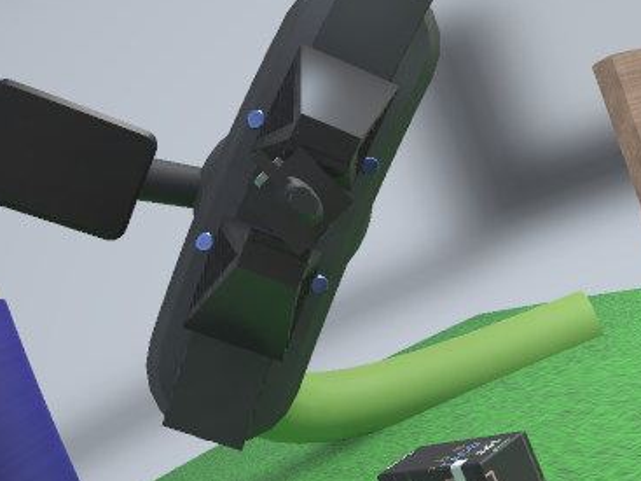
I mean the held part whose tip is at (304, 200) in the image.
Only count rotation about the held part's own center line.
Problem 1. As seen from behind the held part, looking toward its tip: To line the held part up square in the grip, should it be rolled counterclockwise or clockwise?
Clockwise
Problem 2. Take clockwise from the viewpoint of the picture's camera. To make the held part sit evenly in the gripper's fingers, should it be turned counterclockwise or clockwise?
Counterclockwise
